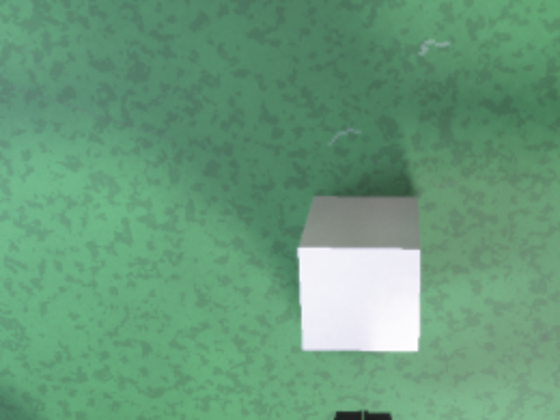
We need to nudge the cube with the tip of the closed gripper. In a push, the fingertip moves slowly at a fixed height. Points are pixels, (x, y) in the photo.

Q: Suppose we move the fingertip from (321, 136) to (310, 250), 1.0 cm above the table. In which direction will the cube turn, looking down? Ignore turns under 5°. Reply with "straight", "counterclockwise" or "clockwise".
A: counterclockwise
